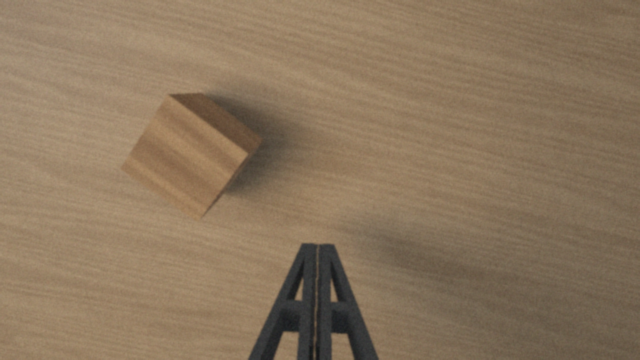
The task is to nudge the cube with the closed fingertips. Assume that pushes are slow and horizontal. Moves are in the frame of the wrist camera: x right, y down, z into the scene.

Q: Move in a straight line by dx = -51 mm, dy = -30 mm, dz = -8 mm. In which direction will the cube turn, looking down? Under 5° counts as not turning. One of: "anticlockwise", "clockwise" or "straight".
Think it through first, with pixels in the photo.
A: The push goes from (317, 250) to (175, 169).
In the photo, it goes mostly left.
The center of mass is at (199, 152). Projected to the push's height, it's at (188, 159).
The push's line passes below the center of mass.
Pushing left, below the center of mass, turns it clockwise.
Answer: clockwise

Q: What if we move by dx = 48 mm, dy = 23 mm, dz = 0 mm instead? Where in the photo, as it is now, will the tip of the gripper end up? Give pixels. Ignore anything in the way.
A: (443, 311)

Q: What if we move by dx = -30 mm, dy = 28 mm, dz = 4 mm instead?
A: (240, 319)
